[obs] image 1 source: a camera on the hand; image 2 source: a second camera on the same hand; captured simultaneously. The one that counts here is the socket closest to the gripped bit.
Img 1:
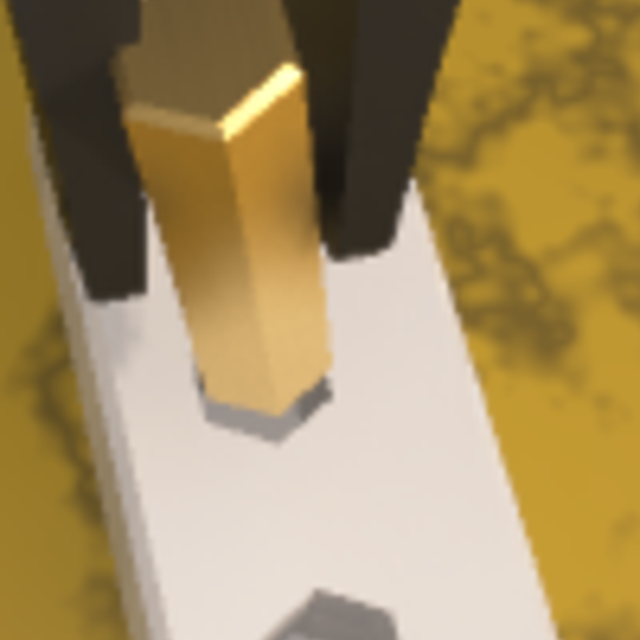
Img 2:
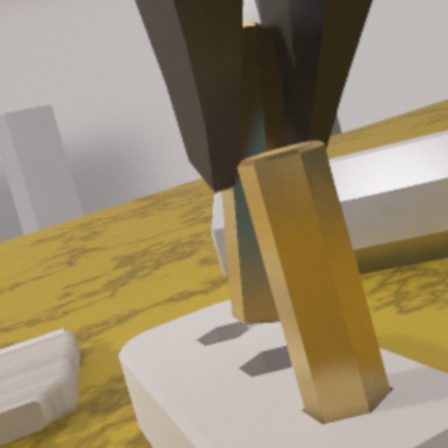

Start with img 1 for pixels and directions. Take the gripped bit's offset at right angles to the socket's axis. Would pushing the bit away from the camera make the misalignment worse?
No

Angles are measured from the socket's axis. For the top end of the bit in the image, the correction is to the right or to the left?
right

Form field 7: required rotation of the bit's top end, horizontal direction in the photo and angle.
Right, 9.8°

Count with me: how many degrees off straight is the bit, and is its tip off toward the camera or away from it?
5.4 degrees, away from the camera.
